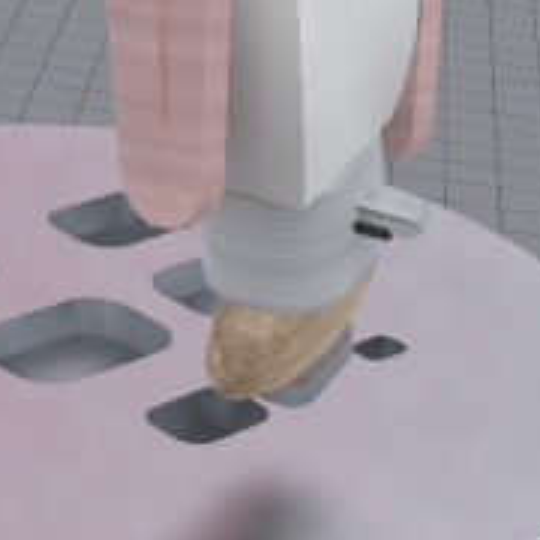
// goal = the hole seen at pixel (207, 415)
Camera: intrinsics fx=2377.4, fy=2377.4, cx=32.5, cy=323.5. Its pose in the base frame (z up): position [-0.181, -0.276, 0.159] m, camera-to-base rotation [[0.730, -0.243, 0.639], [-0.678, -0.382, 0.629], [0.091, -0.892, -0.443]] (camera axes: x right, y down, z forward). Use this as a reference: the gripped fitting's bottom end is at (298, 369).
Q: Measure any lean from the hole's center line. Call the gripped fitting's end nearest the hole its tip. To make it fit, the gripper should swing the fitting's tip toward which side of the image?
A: Left

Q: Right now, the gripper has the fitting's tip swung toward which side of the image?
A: Right

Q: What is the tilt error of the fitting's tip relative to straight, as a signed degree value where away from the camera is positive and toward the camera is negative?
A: +12°

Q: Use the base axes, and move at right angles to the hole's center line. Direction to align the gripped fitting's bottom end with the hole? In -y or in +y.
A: +y

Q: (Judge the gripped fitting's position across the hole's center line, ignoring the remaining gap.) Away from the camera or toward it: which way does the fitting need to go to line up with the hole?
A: away

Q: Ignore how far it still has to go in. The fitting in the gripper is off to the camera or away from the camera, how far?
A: To the camera, 4 mm.

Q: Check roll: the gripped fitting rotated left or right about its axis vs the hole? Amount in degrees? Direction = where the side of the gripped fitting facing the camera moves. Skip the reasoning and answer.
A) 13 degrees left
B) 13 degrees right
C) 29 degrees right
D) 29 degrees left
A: B

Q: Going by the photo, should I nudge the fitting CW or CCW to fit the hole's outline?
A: Nudge it 13° CW.

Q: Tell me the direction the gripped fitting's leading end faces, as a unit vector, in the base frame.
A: [0.26, 0.00, -0.97]

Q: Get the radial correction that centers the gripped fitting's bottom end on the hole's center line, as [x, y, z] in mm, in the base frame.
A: [-3.5, 10.1, 0.0]

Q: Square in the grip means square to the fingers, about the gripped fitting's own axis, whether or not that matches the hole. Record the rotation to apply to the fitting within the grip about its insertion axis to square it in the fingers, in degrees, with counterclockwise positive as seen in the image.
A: -13°

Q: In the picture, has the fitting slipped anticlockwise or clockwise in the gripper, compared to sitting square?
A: anticlockwise
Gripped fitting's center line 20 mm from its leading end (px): (292, 232)
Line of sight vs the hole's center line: 62 degrees
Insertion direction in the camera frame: [-0.09, 0.89, 0.44]
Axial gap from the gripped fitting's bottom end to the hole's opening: 10 mm
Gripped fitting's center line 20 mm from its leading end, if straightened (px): (322, 217)
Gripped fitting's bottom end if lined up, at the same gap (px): (217, 344)
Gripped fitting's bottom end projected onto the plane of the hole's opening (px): (287, 441)
